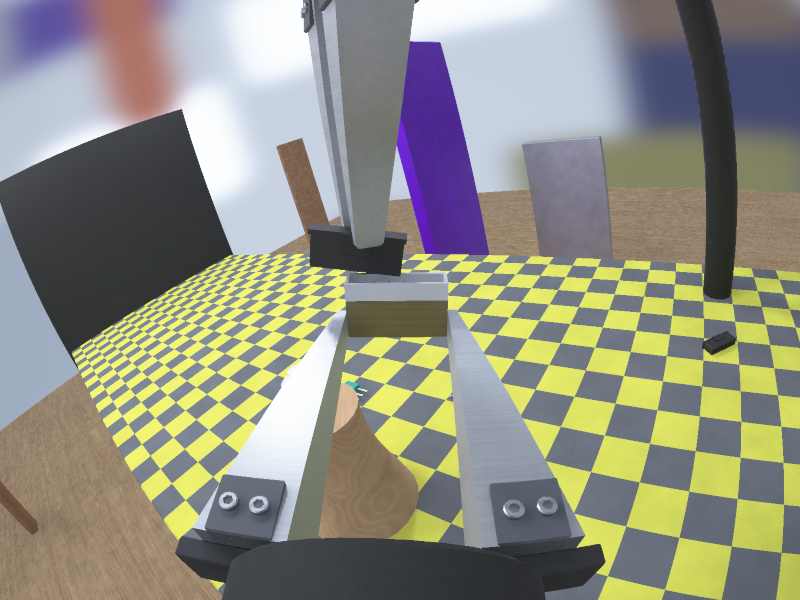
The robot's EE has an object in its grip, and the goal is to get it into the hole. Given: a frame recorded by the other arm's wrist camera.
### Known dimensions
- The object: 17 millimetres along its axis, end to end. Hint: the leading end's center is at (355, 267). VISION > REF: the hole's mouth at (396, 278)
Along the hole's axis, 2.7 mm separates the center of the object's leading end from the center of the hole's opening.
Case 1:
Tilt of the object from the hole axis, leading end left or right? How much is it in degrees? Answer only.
Left, 8 degrees
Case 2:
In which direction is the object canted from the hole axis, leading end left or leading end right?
Left
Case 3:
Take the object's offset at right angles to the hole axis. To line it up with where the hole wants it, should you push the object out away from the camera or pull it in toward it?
Pull in
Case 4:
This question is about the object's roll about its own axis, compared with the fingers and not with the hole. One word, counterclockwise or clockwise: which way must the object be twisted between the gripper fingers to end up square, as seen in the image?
counterclockwise
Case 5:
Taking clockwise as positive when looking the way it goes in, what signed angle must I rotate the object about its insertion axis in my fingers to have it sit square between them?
-23°
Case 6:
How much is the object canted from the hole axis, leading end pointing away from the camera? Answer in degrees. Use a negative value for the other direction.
1
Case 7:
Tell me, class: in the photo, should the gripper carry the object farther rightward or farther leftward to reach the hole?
It should carry it farther rightward.
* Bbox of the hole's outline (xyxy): [347, 273, 444, 283]
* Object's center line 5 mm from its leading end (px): (356, 257)
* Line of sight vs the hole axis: 67 degrees
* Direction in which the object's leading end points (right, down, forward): [-0.11, 0.89, 0.44]
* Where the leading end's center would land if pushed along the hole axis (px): (355, 273)
